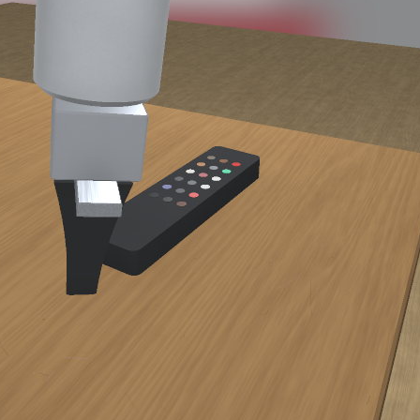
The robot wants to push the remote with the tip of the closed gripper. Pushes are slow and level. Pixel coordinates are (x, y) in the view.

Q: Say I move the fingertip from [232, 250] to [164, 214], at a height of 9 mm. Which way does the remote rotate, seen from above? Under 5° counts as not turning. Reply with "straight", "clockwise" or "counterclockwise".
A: clockwise
